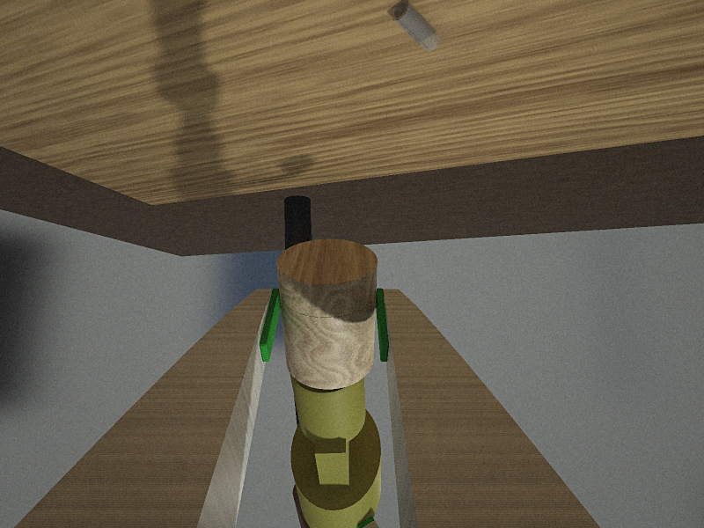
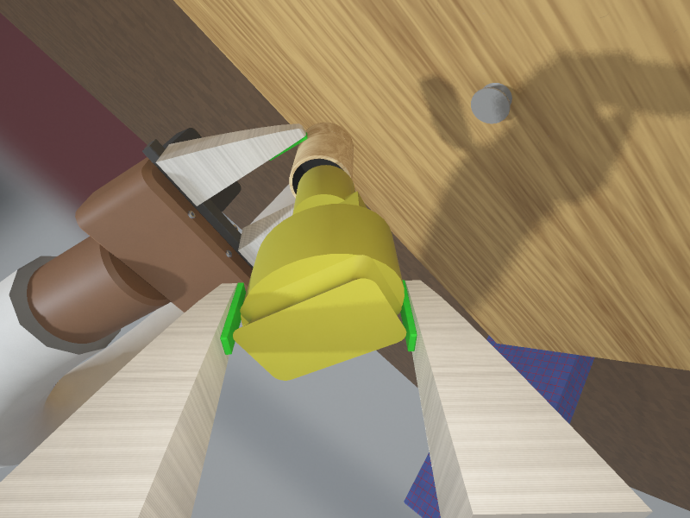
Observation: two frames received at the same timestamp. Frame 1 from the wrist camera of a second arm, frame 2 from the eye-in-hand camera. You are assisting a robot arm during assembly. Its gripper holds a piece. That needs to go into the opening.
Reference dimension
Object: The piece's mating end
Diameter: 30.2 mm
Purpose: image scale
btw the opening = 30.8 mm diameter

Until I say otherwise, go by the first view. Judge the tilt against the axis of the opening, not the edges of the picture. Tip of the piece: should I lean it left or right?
Right.
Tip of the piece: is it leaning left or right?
Left.
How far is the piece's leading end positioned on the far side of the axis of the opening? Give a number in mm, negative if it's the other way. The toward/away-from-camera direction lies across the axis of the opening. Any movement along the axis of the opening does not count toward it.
+3.3
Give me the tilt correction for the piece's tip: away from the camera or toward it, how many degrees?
Away from the camera, 5°
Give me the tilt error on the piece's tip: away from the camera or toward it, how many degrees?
Toward the camera, 5°
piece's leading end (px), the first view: (326, 363)
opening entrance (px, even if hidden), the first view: (330, 357)
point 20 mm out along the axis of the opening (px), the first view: (331, 394)
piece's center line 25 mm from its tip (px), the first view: (330, 403)
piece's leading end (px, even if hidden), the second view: (326, 191)
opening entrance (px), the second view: (320, 184)
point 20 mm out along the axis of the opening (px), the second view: (317, 205)
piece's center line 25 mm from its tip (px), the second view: (325, 215)
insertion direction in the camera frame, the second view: [0.05, -0.67, 0.74]
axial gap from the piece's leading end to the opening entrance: 6.1 mm
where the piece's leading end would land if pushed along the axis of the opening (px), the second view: (327, 185)
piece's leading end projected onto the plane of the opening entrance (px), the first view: (326, 352)
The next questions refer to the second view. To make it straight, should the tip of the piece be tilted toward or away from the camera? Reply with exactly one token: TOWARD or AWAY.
TOWARD
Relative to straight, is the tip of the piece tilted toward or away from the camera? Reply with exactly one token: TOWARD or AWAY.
AWAY
